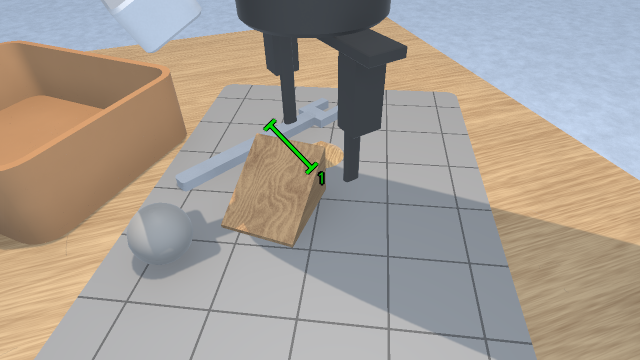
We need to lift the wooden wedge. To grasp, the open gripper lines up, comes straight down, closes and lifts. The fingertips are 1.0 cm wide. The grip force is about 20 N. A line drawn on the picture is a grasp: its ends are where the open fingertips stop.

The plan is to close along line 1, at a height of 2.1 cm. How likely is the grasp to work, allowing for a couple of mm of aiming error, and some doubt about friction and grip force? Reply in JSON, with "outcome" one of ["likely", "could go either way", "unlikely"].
{"outcome": "unlikely"}
